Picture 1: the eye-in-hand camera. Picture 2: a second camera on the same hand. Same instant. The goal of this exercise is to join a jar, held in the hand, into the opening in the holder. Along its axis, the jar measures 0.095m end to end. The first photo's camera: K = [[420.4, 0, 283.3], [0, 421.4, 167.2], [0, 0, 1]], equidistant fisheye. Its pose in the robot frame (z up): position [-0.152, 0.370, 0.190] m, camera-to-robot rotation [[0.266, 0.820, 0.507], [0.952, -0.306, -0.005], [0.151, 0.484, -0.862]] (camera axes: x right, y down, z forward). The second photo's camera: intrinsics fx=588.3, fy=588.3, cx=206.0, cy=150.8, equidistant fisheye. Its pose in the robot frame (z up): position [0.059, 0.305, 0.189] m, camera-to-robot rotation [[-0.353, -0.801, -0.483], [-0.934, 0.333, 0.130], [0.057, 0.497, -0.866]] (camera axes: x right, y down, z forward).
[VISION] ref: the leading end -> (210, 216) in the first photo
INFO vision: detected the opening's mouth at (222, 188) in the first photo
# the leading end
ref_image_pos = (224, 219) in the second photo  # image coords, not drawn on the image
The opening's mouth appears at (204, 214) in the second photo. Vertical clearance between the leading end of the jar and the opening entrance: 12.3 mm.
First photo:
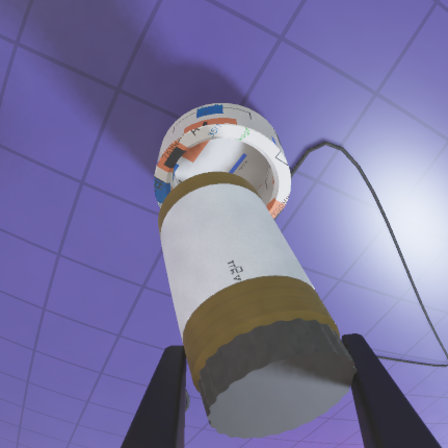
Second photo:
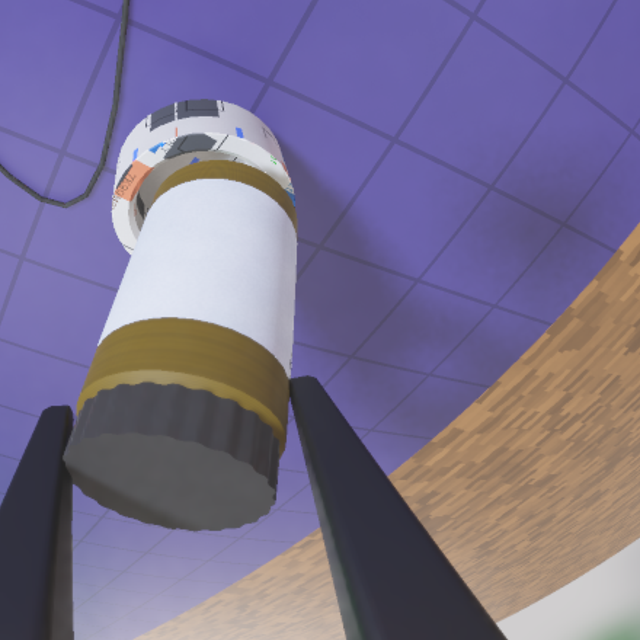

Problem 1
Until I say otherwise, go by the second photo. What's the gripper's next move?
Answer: Tilt the jar's back end 12 degrees right, pivoting on its leading end. Shift the jar 6.4 mm left and 6.4 mm away from the camera. Then guide it straight in.
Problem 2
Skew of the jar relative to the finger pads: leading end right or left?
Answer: Right
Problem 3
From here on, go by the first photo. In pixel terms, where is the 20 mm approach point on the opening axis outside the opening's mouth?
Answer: (224, 213)
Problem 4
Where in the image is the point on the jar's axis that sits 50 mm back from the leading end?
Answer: (240, 295)
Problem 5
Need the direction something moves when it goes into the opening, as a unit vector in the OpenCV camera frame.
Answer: [-0.15, -0.48, 0.86]
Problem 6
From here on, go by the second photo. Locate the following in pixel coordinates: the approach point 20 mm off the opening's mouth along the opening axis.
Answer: (207, 251)
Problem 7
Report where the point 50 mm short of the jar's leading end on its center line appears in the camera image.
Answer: (200, 335)
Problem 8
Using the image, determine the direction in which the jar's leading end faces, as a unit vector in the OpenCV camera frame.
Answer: [0.15, -0.50, 0.85]
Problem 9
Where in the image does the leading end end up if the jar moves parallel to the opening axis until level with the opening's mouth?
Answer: (221, 197)
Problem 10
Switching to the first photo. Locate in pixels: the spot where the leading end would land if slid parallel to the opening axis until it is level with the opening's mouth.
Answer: (210, 200)
